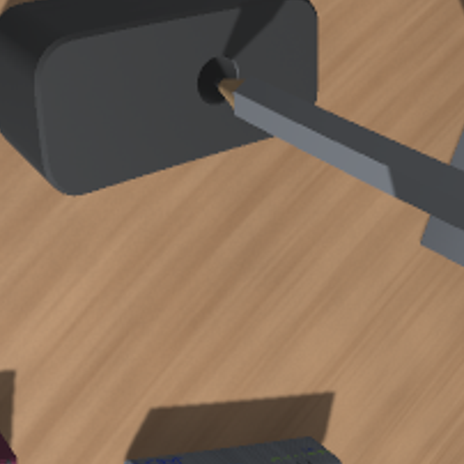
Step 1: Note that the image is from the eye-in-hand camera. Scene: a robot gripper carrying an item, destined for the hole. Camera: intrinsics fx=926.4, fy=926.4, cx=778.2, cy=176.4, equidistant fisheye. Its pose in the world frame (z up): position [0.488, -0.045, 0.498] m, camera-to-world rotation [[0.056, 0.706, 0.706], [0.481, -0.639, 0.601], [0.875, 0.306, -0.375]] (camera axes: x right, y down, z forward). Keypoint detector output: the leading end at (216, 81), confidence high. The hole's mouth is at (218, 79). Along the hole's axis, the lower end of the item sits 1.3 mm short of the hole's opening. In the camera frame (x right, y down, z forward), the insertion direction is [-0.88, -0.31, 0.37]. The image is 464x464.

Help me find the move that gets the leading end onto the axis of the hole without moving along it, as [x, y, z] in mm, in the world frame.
[0.7, 1.0, 0.0]
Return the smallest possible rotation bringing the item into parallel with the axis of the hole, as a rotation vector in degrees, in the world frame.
[0, 0, 0]
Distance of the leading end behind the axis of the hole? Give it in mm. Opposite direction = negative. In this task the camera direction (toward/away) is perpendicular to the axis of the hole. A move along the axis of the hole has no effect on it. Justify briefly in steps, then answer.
Leading end at (216, 81), hole at (218, 79)
Gap along the axis ≈ 1.3 mm
Pushed straight in, it lands at (212, 80)
Its miss has a component of 4.9 px toward the viewer
Scale that way ≈ 4.4 px/mm
Offset = 4.9 / 4.4 = 1.1 mm
=> -1.1
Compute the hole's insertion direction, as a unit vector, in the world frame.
[0.00, 0.00, -1.00]
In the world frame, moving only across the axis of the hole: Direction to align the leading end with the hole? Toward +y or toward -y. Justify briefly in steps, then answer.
Move toward the bottom of the picture ≈ -0.5 mm, along [0.51, -0.86, 0.00]
Move away from the viewer ≈ 1.1 mm, along [0.86, 0.51, 0.00]
y: -0.5 × -0.86 + 1.1 × 0.51 = 1.0 mm
=> +y
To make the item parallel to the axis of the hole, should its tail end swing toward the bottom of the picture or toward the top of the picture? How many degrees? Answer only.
0°
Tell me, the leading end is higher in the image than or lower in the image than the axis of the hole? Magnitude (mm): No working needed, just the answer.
0.5 mm lower
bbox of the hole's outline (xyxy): [198, 56, 237, 103]
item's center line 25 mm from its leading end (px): (290, 118)
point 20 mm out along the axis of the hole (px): (275, 108)
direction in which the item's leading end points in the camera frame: [-0.88, -0.30, 0.38]
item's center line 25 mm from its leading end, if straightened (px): (290, 118)
